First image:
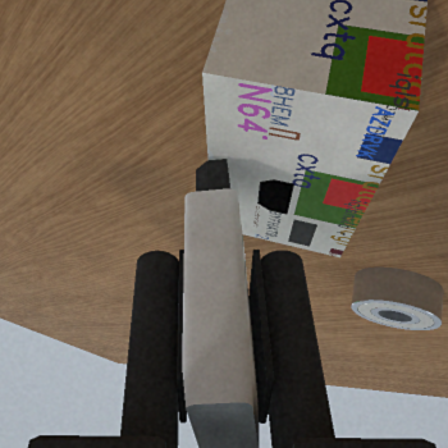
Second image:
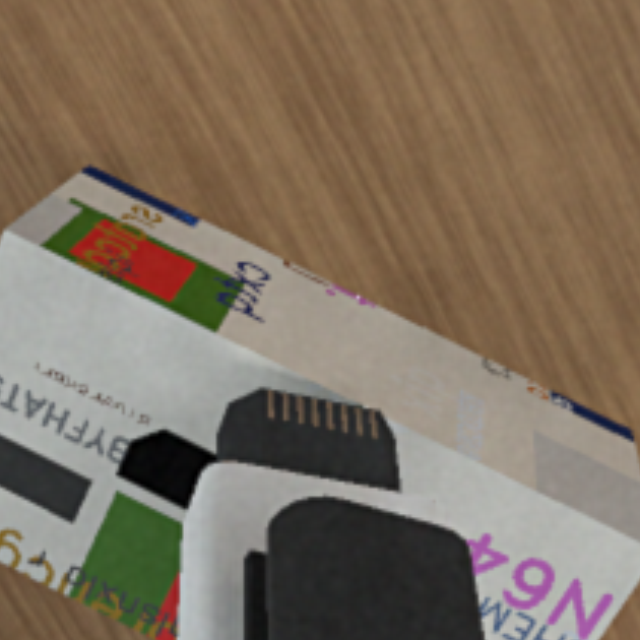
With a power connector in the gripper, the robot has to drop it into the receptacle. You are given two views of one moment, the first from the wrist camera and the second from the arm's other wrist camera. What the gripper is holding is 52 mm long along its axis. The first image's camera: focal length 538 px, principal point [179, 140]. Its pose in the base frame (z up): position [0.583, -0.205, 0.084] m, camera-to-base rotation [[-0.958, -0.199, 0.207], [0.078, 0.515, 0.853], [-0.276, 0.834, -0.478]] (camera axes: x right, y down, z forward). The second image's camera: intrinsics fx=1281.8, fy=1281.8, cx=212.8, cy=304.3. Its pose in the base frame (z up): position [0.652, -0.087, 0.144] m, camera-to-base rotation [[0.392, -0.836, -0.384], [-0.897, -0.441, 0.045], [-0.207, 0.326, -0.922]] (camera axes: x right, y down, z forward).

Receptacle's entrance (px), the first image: [274, 196]
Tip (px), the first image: [214, 185]
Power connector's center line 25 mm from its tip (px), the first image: [218, 279]
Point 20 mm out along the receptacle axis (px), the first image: [256, 277]
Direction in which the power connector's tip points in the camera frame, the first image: [0.02, -0.66, 0.75]
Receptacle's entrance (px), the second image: [202, 483]
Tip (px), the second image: [310, 422]
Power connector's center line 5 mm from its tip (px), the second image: [312, 461]
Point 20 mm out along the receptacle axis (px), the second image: [153, 586]
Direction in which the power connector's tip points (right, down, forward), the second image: [0.02, -0.66, 0.75]
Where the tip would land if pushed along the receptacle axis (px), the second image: [315, 406]
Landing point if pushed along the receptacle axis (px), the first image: [218, 171]

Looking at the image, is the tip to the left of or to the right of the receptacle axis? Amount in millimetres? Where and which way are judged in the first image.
Left, 13.9 mm

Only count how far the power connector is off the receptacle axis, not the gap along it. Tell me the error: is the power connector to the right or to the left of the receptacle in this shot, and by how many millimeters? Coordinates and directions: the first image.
To the left, 13.9 millimeters

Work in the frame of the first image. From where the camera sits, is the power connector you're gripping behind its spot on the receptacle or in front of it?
In front

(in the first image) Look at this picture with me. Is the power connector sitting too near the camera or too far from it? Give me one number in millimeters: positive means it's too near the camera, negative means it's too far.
+5.5 mm

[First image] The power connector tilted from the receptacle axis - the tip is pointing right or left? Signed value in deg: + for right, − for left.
-14

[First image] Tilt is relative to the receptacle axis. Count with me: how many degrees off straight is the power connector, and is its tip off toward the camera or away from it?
20 degrees, away from the camera.

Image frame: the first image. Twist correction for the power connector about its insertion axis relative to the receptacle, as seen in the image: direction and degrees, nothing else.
clockwise 7°

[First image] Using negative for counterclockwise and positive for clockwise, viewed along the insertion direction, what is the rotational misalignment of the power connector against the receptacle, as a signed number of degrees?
-7°

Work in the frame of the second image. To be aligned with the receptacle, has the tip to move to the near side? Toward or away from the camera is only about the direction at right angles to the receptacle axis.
No
